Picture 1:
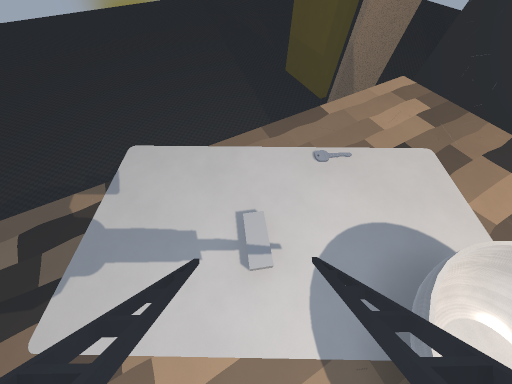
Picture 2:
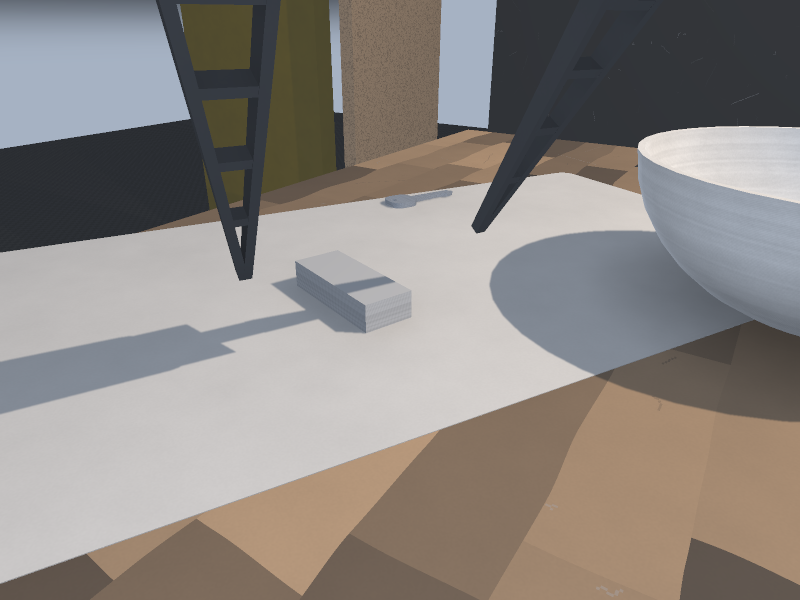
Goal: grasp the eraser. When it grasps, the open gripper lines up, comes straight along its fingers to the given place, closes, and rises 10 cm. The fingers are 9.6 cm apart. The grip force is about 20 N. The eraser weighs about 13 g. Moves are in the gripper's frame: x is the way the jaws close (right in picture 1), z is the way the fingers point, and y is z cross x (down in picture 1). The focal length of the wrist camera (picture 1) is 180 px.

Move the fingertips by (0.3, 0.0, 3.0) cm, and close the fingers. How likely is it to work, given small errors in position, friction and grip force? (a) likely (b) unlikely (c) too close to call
a

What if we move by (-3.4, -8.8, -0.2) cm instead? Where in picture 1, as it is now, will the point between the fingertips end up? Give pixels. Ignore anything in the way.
(213, 157)

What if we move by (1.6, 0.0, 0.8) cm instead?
(273, 256)
